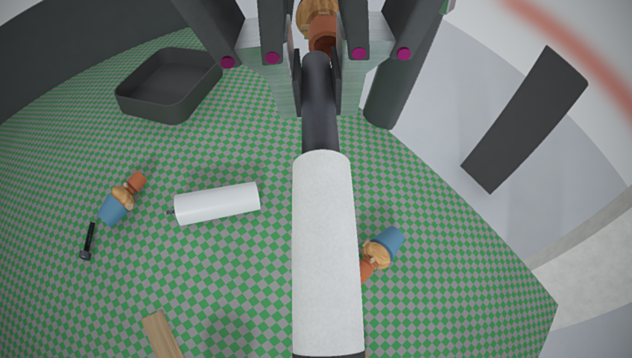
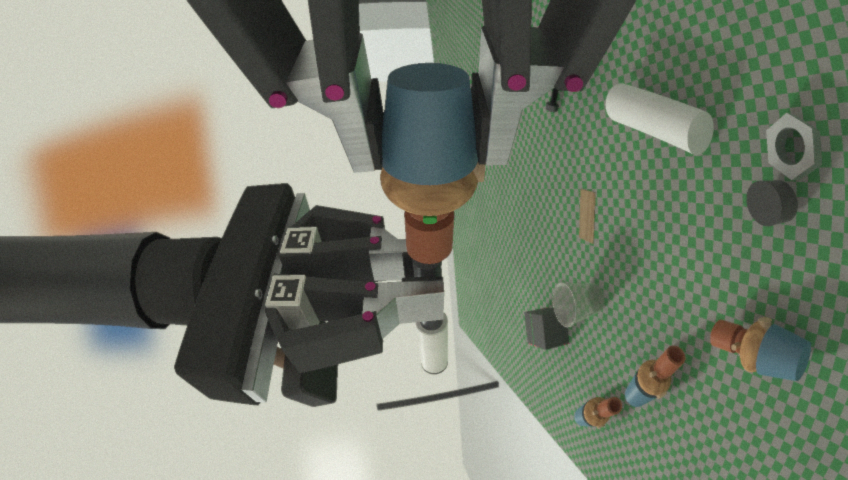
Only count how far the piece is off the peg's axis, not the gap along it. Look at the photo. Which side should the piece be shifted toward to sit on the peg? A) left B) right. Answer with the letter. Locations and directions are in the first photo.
A

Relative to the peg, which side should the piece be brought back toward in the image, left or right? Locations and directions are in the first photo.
Left

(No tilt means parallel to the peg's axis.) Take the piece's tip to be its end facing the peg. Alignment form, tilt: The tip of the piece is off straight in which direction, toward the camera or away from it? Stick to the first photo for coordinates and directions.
The tip is off straight by 2° toward the camera.

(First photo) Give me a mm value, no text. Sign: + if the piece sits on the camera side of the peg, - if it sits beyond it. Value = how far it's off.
-1.8
